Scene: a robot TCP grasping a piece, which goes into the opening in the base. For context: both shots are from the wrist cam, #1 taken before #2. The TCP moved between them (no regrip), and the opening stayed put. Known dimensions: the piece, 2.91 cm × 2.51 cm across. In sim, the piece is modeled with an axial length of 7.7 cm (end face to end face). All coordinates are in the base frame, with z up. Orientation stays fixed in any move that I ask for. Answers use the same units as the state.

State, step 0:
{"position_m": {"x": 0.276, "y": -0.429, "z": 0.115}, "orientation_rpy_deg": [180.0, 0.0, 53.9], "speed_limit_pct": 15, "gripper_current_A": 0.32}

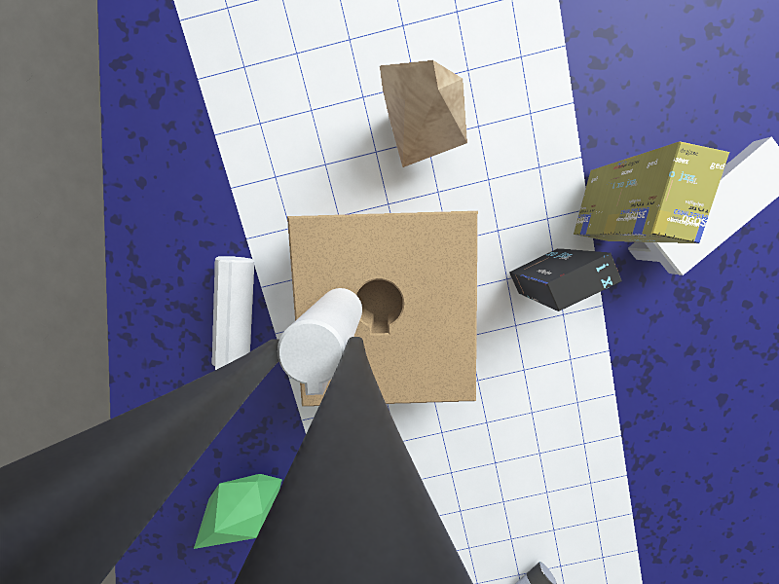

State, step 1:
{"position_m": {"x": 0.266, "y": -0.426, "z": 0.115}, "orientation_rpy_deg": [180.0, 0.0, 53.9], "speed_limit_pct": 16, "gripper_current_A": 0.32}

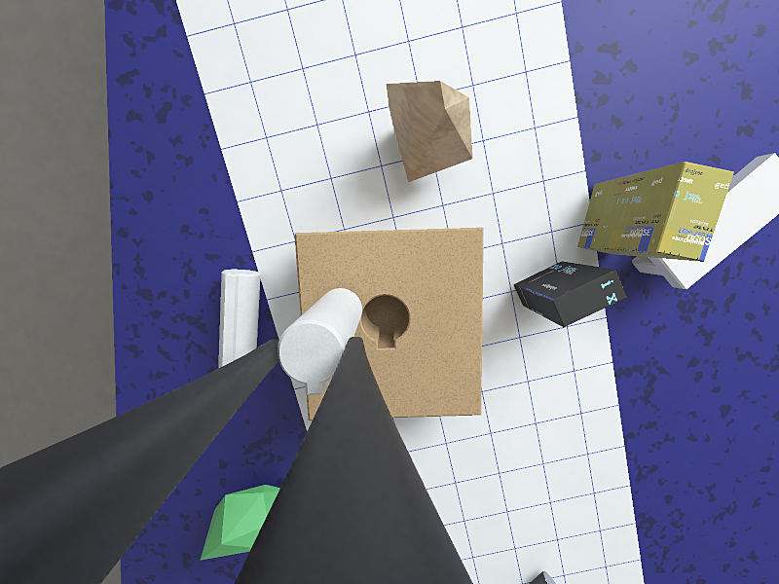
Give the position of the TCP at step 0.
{"x": 0.276, "y": -0.429, "z": 0.115}

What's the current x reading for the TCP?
0.266 m
